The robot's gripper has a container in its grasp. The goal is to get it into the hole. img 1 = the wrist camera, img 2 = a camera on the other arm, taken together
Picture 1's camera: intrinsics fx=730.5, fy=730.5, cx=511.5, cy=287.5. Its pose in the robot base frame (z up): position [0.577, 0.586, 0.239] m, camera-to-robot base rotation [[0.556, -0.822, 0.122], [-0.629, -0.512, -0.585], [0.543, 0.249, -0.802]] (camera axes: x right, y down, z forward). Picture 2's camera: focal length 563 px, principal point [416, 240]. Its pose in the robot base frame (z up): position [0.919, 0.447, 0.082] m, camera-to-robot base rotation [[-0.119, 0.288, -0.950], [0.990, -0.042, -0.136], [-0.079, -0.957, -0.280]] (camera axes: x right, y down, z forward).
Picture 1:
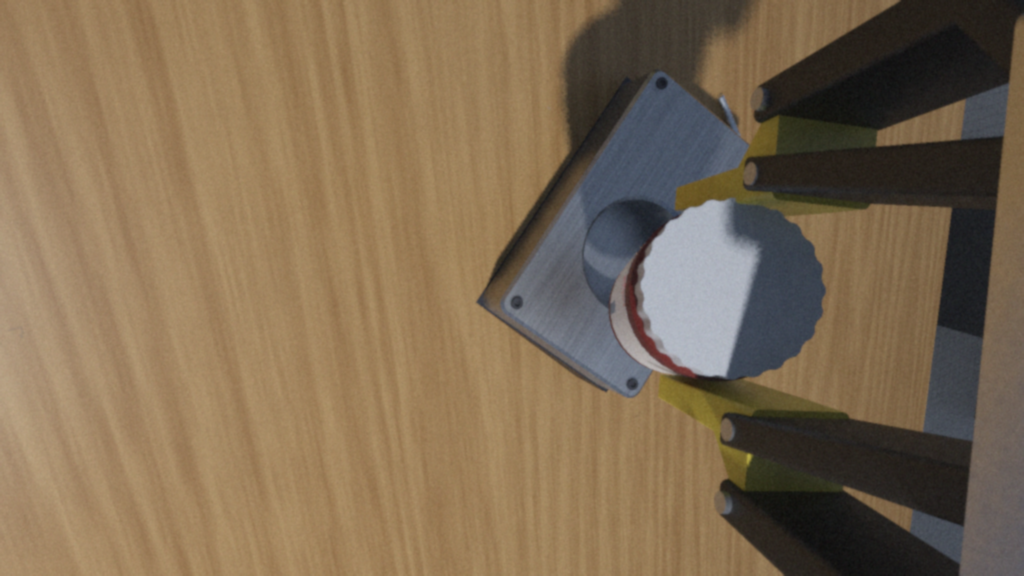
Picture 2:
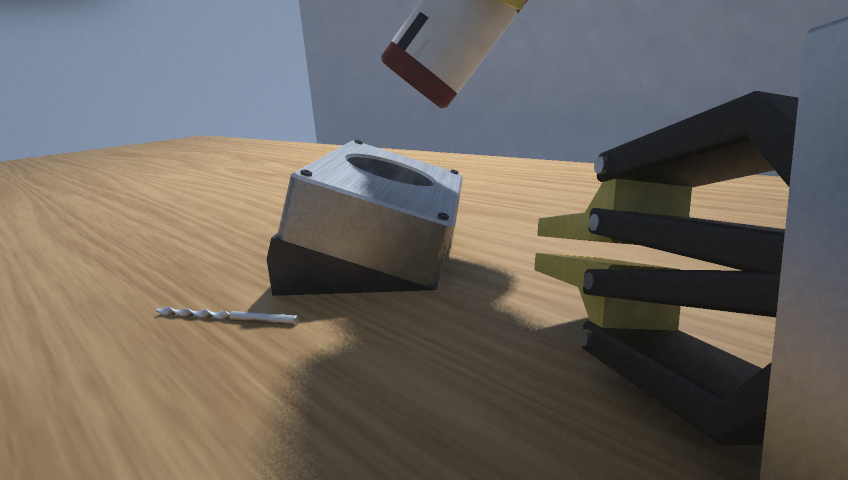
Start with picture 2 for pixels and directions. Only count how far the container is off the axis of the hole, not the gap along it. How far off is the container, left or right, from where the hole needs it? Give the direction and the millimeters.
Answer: 1 mm left

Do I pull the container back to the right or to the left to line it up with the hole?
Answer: right

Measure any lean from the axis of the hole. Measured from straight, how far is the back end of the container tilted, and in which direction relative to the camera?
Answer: 2°, away from the camera

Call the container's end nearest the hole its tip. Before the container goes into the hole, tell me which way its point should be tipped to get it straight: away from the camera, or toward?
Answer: Away

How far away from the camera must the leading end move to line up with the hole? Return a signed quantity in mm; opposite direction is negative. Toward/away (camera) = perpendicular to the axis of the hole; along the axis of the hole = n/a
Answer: -19

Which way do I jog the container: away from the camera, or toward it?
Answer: toward

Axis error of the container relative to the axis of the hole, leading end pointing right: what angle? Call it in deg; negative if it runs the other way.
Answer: -21
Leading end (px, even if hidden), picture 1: [671, 309]
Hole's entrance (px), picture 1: [638, 256]
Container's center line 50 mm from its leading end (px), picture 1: [701, 298]
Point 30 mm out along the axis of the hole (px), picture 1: [677, 257]
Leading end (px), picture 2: [411, 85]
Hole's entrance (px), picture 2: [391, 169]
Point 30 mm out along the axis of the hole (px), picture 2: [408, 109]
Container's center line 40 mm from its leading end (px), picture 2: [461, 17]
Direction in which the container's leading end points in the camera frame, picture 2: [-0.61, 0.76, 0.22]
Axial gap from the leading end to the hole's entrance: 40 mm
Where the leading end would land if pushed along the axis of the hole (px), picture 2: [390, 161]
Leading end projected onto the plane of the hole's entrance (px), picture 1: [619, 301]

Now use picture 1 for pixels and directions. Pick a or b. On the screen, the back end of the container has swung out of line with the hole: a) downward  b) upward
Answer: b

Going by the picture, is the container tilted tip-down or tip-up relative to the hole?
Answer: tip-down
